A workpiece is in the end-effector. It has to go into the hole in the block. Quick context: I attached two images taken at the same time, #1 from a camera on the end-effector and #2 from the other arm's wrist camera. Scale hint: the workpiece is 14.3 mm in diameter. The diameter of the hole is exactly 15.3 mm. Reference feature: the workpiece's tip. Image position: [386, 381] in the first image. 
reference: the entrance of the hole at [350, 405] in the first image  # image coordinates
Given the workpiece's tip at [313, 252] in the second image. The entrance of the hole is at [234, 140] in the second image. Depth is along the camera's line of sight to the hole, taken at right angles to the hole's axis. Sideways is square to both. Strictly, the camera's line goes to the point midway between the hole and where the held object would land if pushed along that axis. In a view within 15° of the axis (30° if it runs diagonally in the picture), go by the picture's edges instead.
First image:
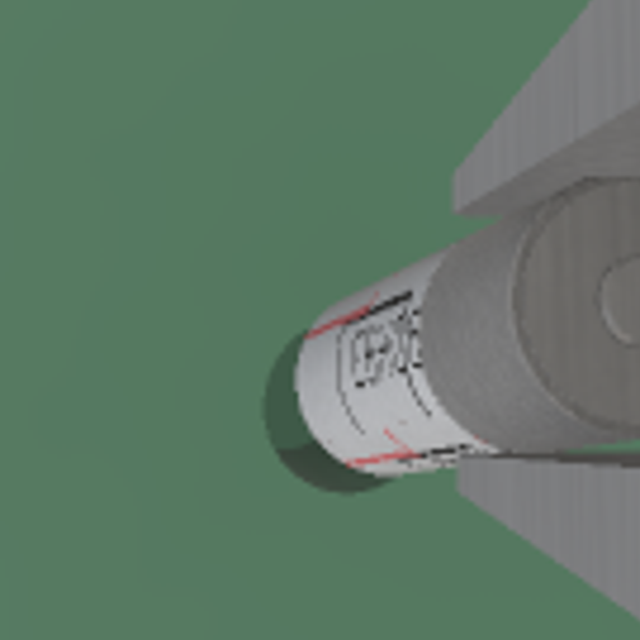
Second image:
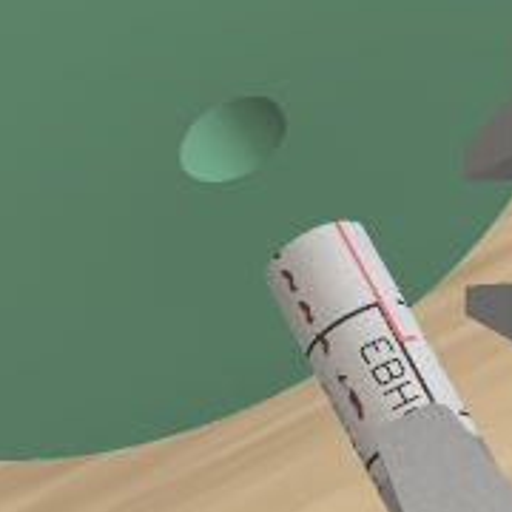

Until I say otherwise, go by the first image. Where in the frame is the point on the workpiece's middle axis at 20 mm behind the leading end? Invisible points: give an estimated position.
[465, 356]

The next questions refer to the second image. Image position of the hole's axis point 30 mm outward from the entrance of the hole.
[329, 303]

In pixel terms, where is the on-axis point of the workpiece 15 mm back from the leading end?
[365, 347]

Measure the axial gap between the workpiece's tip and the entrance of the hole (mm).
19.2

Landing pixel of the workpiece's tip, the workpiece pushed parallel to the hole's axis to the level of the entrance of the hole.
[254, 151]

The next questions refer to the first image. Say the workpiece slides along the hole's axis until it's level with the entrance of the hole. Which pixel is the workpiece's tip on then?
[326, 359]

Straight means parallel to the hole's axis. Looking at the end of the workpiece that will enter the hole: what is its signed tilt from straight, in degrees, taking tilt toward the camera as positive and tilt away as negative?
-4°

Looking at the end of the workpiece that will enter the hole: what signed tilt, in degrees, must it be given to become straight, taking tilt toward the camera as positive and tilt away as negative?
4°

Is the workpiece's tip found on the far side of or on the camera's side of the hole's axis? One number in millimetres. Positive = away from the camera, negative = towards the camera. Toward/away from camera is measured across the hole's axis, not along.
-3.5

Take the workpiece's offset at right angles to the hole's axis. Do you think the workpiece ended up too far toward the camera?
Yes

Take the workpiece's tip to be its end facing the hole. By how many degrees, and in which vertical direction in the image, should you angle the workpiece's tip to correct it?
10° up

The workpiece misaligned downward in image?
No

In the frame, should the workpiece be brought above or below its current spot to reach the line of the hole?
Below
